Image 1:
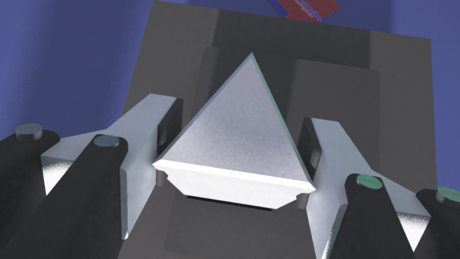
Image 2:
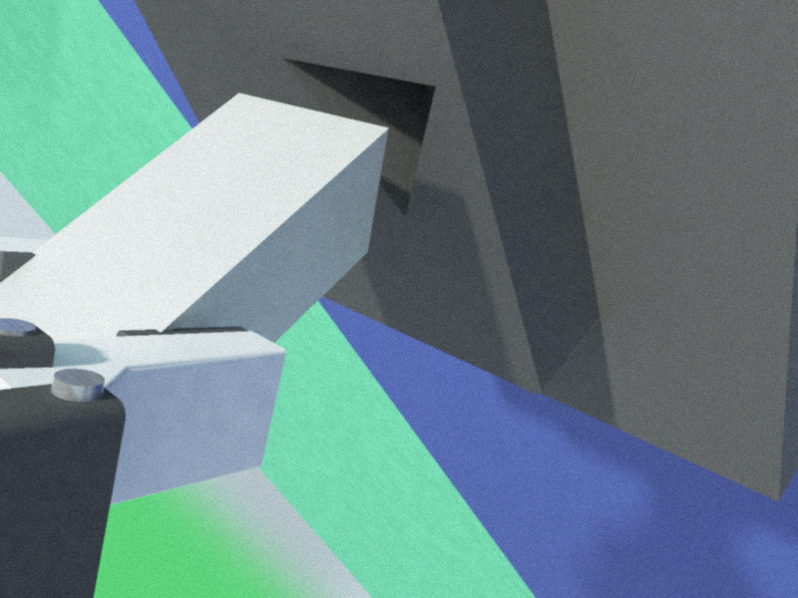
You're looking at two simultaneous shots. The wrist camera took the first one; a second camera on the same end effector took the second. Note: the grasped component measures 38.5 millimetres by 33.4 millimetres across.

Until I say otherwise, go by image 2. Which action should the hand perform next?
It's lined up and straight, so push it straight in.
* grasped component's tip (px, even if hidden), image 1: (233, 175)
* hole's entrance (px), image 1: (232, 179)
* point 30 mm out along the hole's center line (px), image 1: (235, 167)
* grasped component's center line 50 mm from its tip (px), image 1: (238, 145)
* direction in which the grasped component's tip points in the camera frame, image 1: [-0.01, 0.31, 0.95]
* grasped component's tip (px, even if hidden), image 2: (333, 157)
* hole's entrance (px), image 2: (371, 124)
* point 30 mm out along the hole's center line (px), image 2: (257, 224)
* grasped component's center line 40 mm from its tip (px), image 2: (167, 304)
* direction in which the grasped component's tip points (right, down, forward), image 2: [0.63, -0.66, 0.42]
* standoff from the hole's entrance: 11 mm
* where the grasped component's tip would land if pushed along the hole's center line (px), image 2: (371, 124)
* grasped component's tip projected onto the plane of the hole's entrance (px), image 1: (233, 179)
